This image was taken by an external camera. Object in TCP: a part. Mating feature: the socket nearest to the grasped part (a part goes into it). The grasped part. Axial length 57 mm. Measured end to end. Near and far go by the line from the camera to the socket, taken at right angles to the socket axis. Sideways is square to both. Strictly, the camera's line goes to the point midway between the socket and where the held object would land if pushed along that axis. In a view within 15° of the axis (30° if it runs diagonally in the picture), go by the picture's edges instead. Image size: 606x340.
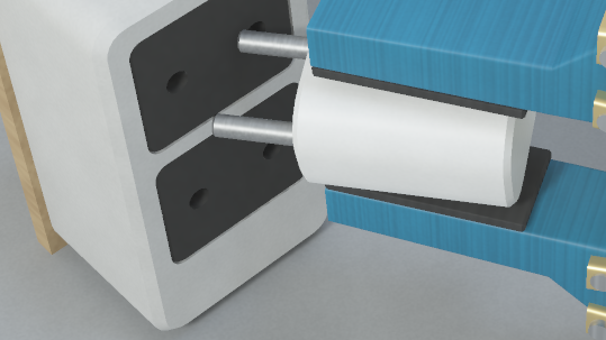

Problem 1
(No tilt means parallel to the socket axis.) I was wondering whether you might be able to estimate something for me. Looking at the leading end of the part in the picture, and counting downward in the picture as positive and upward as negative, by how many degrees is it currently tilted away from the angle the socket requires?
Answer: +31°
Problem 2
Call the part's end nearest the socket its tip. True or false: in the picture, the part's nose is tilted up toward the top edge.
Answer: False
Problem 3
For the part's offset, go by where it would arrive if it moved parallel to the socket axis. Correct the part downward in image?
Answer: No
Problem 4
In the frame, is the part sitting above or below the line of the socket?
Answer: Below
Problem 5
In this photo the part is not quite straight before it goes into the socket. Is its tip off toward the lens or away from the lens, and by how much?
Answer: Toward the lens, 17°
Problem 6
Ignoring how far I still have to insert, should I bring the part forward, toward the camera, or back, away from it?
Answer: I should bring it back.
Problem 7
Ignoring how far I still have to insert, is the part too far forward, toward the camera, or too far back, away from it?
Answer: It's too far forward.
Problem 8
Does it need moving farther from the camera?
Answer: Yes.
